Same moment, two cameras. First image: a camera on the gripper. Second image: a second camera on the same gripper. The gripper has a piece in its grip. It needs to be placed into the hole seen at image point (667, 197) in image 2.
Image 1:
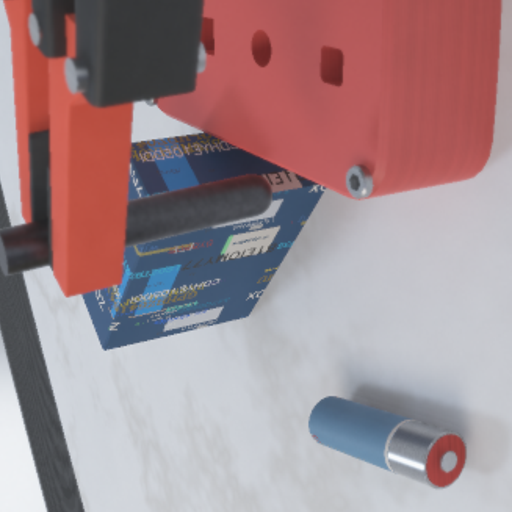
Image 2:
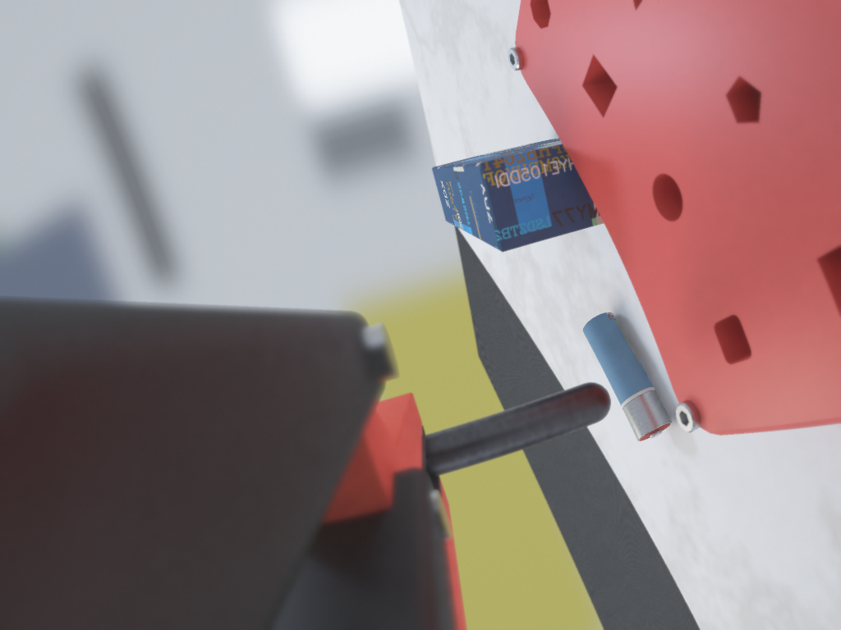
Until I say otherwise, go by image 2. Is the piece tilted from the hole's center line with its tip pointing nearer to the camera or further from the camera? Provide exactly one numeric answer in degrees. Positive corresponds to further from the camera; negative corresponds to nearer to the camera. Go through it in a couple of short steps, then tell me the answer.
Tip at [608, 396]
30 mm back along its center line: [466, 445]
If it were straight, that would be at [467, 447]
The difference has a component of 1.7 px further from the camera
At about 0.97 px/mm, that's 1.7 / 0.97 = 1.8 mm
Its tail end leans asin(1.8 / 30) = 3° that way, so its tip points nearer to the camera
Answer: -3
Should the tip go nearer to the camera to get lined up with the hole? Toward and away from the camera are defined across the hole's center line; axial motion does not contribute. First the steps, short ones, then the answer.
Image 2: tip at [608, 396], hole at [667, 197]
Image 1: tip at [269, 191], hole at [261, 48]
Let g be the gap along the axis, d the offset away from image 2's camera, and s the offset downward in image 2
s ≈ 31.0 mm
In image 2 it looks 19.5 mm out along the axis: 0.8 g + 0.59 d - 0.14 s = 19.5
In image 1 it looks 28.3 mm across the axis (down is positive): 0.95 d + 0.31 s = 28.3
Solving: g = 15.3 mm, d = 19.7 mm
Answer: yes
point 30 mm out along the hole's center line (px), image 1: [141, 59]
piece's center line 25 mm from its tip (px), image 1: [155, 217]
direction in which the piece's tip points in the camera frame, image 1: [0.93, -0.22, 0.29]
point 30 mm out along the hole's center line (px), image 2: [514, 239]
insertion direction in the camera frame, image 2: [0.96, -0.29, 0.05]
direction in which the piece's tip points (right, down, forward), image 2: [0.96, -0.29, -0.01]
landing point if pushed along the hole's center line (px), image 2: [669, 370]
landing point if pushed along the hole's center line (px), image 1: [331, 180]
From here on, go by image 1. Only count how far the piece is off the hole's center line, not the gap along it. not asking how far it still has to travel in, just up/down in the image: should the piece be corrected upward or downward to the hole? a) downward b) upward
b
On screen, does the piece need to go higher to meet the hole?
Yes
